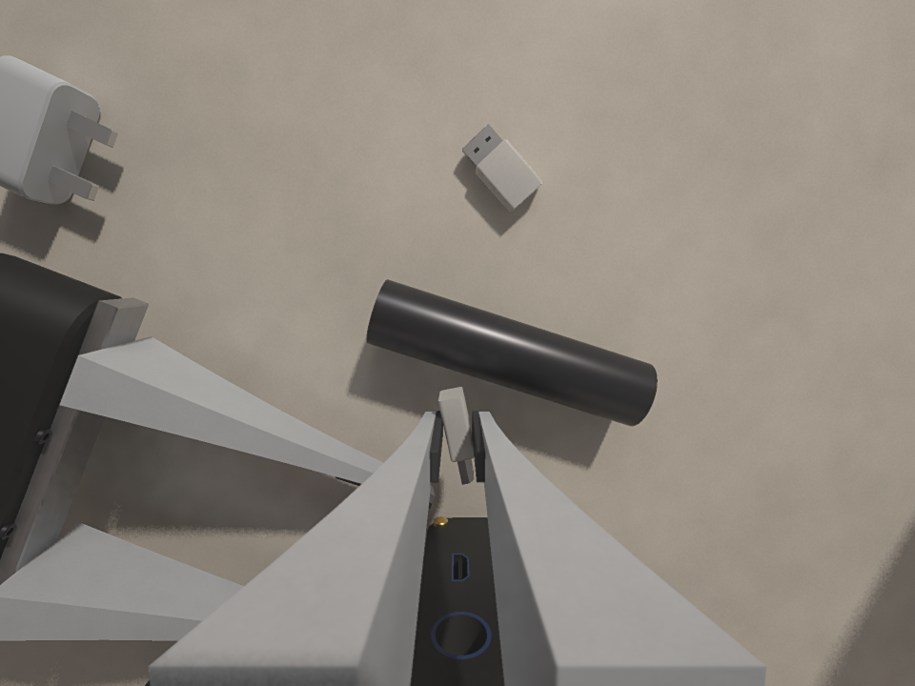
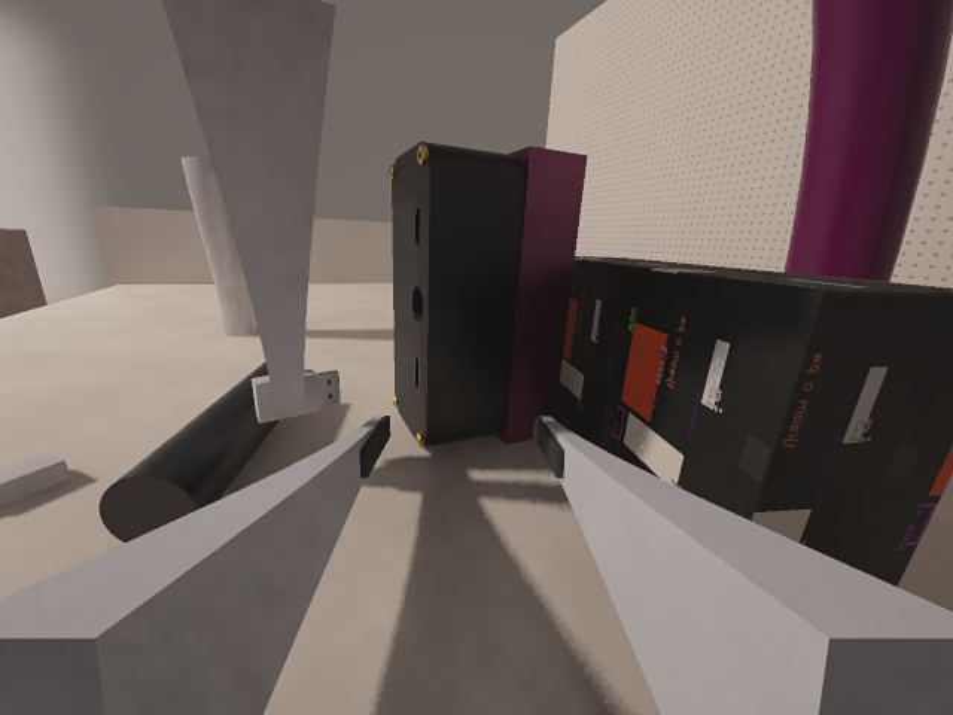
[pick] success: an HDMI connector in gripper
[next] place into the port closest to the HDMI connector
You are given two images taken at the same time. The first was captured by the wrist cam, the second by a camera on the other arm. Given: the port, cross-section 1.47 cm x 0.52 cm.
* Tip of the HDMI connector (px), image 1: [467, 475]
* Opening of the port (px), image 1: [460, 566]
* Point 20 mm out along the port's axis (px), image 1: [460, 515]
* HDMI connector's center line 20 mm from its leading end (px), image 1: [457, 423]
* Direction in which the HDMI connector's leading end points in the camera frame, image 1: [0.20, 0.97, 0.12]
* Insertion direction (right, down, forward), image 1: [0.00, 0.99, 0.12]
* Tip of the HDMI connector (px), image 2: [338, 385]
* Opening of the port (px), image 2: [417, 373]
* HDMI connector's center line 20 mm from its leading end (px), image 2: [287, 395]
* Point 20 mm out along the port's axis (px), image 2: [372, 378]
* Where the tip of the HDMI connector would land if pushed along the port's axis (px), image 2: [415, 377]
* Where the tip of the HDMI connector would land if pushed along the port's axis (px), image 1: [467, 562]

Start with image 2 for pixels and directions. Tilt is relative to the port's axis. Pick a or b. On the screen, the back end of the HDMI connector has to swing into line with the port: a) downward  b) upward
b

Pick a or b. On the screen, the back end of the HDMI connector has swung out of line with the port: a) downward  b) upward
a

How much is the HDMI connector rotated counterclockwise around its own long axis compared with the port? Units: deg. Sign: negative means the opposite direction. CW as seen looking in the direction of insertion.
0

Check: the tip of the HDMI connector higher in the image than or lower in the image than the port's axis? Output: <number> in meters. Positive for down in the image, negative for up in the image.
0.0015

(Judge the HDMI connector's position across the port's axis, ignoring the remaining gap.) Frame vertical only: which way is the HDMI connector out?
Toward the bottom

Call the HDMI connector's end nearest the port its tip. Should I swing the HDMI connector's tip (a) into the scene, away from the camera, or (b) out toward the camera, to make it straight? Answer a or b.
b

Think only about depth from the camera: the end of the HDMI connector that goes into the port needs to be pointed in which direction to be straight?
Toward the camera

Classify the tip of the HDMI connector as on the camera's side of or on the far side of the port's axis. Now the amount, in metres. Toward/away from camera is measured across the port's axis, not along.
Far side, 0.0035 m

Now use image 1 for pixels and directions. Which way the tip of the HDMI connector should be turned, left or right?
It should be turned to the left.
